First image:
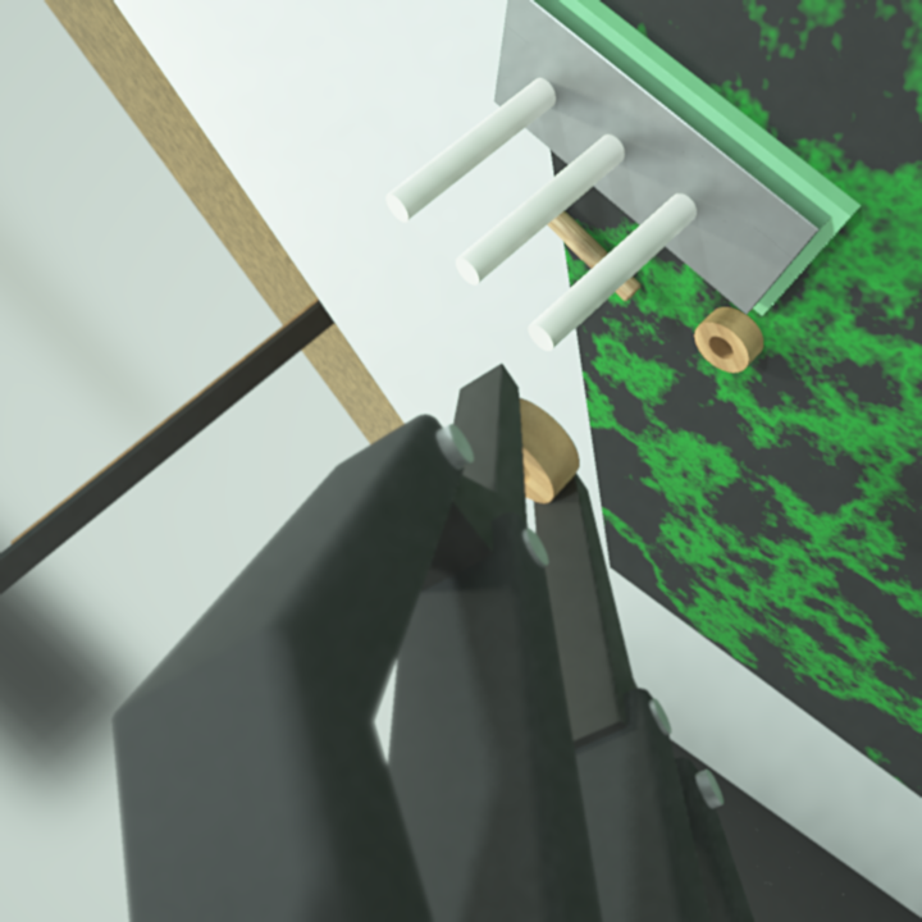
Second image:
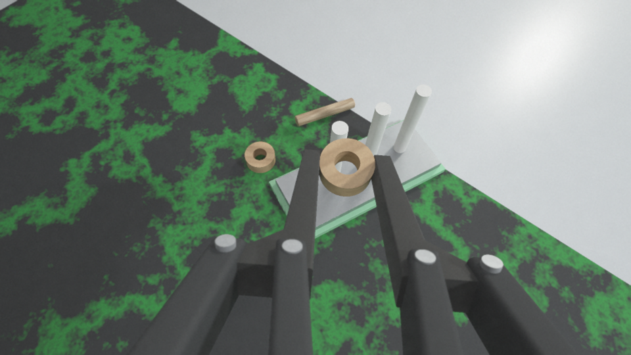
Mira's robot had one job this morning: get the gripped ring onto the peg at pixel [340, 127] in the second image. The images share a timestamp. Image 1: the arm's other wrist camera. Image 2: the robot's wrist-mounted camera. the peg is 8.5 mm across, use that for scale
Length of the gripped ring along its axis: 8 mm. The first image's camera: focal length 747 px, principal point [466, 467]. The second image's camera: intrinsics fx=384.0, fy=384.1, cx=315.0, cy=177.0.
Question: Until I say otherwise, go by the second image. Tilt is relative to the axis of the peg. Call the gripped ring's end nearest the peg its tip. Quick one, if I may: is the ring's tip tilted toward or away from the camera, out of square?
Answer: Away
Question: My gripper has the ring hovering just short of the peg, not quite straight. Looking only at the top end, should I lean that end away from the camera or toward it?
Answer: Away from the camera.
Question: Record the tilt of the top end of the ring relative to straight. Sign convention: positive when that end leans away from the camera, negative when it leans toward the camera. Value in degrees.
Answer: -4°
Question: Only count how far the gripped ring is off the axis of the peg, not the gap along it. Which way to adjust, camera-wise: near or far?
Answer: Far.
